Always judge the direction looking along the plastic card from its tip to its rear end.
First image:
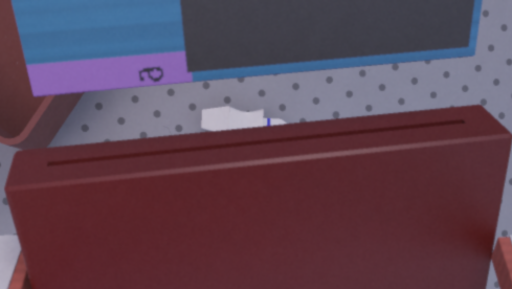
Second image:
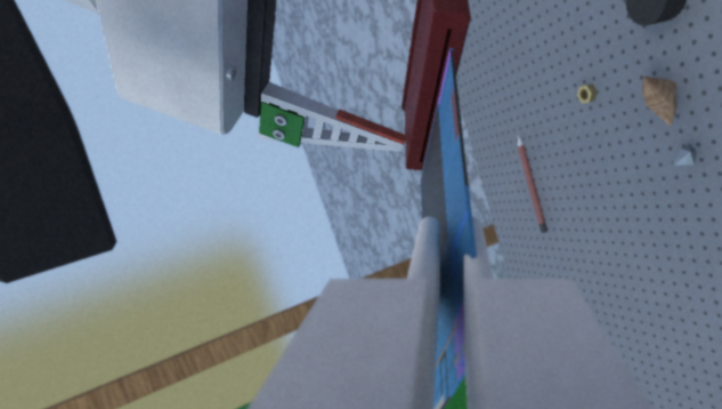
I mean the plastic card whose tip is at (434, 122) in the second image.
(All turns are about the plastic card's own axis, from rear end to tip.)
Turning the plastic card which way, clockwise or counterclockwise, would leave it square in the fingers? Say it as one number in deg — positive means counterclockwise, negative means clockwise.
-12
